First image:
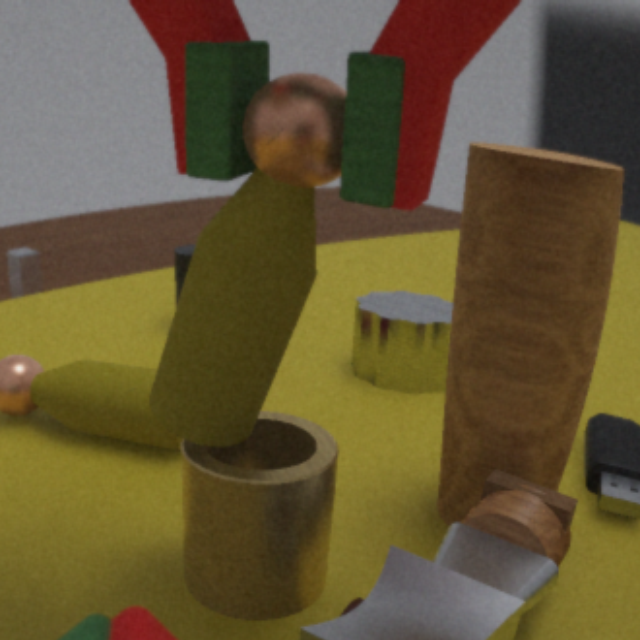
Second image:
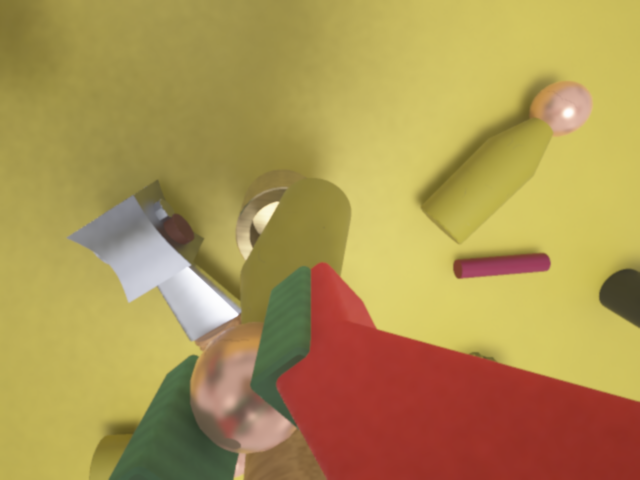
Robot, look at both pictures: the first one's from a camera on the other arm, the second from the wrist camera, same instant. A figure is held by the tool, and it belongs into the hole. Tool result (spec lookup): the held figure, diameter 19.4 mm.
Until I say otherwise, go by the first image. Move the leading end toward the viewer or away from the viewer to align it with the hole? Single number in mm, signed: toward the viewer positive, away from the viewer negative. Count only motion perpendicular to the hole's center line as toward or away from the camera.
4.9

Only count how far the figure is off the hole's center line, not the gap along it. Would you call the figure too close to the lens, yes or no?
No

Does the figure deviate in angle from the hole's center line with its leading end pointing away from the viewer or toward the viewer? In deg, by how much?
Away, 10.9°

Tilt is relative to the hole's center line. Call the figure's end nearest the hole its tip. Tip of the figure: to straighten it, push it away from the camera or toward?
Toward

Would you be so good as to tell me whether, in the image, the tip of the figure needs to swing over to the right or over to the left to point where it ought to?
It needs to swing 17.1° over to the right.

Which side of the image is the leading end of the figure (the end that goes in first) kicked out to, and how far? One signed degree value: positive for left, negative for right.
17.1°
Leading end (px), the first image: [200, 413]
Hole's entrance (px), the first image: [260, 442]
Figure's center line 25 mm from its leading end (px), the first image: [244, 293]
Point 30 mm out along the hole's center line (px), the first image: [264, 275]
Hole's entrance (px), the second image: [285, 235]
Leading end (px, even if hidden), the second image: [315, 210]
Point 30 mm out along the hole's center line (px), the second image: [289, 285]
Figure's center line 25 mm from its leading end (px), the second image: [295, 266]
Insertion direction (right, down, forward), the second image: [-0.12, -0.35, 0.93]
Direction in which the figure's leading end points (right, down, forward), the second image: [0.16, -0.54, 0.83]
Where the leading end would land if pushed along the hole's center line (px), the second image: [314, 207]
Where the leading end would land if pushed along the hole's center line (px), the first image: [201, 429]
